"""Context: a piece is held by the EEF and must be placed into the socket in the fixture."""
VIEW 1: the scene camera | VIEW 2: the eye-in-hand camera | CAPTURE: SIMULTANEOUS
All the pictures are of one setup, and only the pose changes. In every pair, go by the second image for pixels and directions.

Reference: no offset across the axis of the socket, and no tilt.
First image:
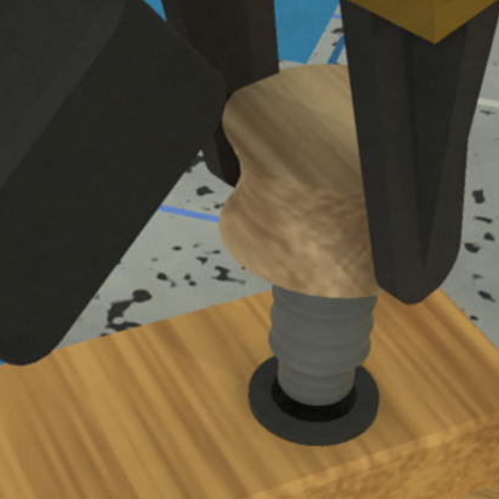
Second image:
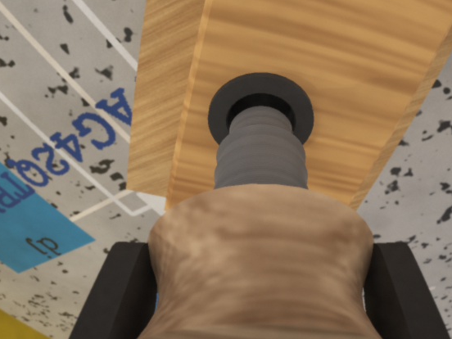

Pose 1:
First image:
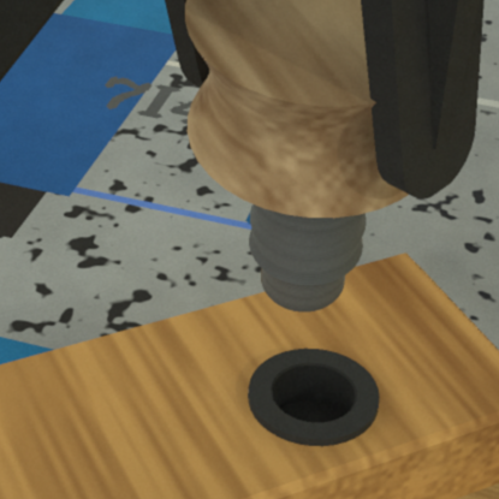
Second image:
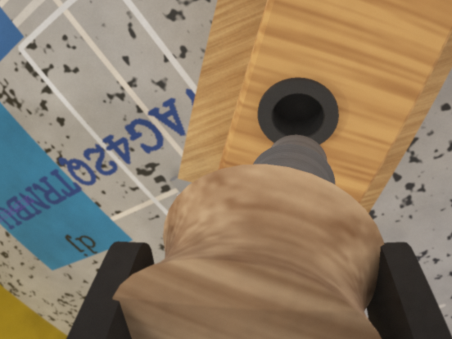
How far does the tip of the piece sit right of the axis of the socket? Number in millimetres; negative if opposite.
-0.1
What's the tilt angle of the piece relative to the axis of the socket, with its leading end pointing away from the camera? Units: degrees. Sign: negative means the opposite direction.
8
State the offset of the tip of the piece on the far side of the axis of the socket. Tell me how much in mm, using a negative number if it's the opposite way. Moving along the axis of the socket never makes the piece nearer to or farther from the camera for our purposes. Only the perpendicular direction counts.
-6.5
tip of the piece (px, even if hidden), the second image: (297, 160)

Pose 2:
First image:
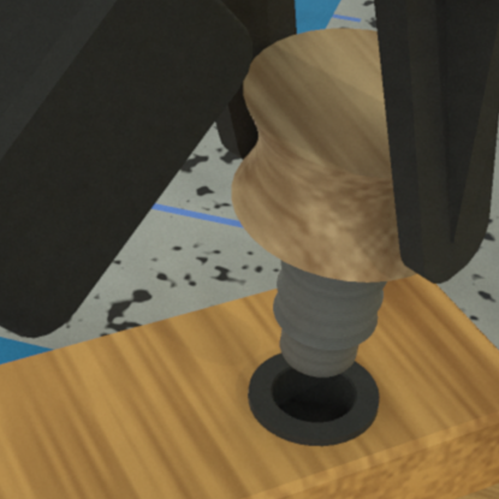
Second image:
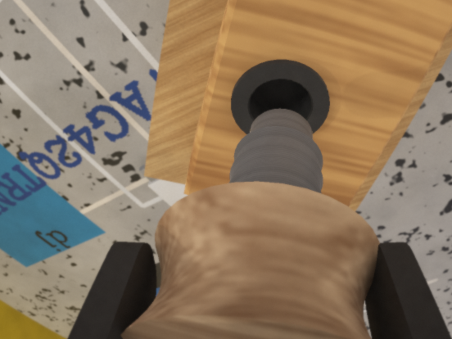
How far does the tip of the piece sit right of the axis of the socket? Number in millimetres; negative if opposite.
-0.2
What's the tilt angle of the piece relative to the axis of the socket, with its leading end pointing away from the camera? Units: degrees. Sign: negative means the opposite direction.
1
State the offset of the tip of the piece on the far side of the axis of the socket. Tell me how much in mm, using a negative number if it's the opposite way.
-0.5
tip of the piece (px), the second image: (281, 133)
